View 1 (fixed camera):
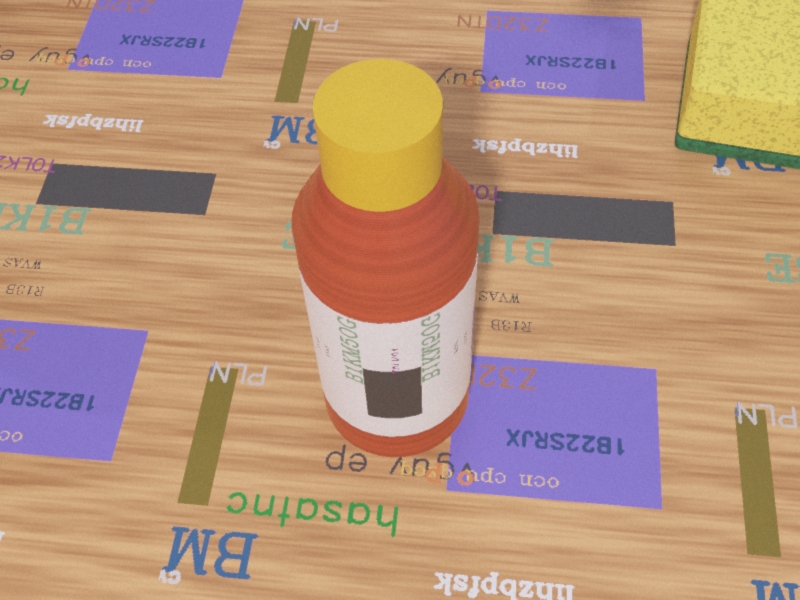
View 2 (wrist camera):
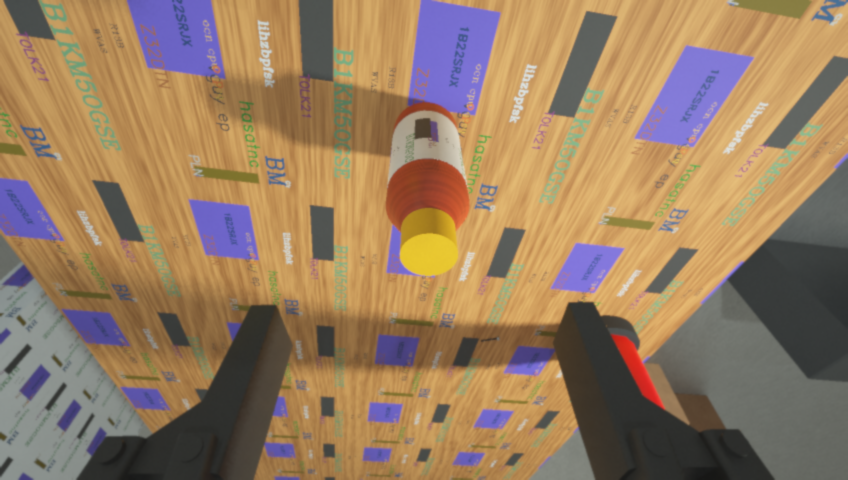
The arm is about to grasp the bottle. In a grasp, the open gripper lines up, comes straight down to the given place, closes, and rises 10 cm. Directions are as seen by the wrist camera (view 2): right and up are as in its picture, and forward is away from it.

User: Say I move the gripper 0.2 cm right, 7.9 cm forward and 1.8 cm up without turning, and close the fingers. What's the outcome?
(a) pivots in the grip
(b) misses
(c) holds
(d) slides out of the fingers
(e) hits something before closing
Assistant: c

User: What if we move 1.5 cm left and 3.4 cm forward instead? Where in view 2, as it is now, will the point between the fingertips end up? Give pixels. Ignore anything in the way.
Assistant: (382, 304)

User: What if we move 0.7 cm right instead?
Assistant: (449, 325)

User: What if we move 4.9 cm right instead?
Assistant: (596, 324)

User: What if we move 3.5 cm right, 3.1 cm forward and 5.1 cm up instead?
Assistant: (518, 166)
